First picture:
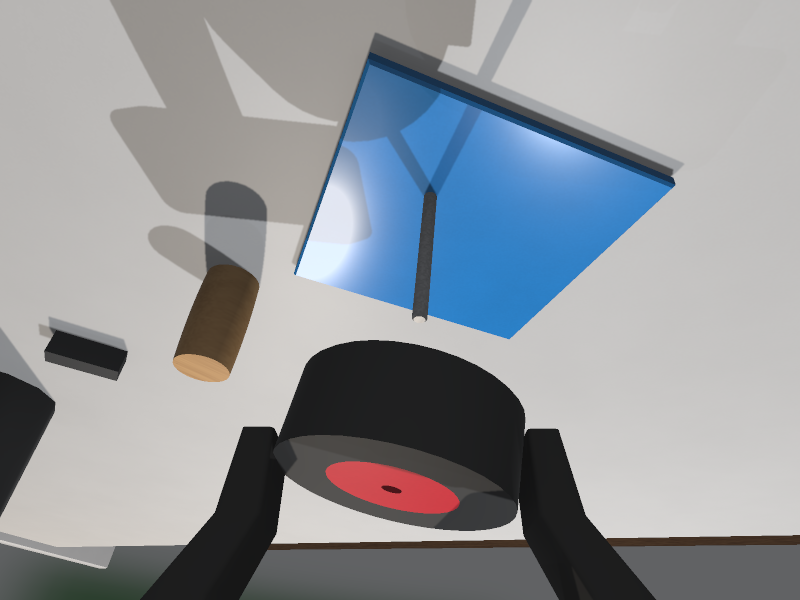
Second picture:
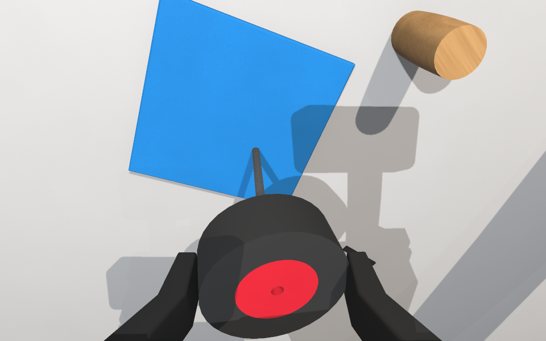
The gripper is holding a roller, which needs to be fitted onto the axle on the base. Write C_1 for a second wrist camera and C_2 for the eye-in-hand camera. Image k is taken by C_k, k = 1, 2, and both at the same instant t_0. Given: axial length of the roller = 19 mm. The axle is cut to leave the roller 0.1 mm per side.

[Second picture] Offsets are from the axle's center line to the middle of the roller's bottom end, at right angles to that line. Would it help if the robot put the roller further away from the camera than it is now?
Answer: No

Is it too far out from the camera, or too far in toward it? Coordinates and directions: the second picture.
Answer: Too far out from the camera, 2.8 mm.

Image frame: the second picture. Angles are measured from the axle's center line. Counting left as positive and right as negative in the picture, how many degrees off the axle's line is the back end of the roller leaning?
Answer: -7°
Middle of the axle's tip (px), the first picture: [419, 319]
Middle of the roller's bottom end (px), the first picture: [411, 400]
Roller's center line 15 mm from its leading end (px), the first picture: [395, 470]
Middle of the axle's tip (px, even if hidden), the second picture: [260, 201]
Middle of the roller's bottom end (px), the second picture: [265, 247]
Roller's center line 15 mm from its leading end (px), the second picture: [274, 281]
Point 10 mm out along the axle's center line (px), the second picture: [262, 217]
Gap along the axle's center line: 22.5 mm
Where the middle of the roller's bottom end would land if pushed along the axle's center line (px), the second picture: [261, 207]
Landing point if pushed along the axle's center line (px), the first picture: [419, 312]
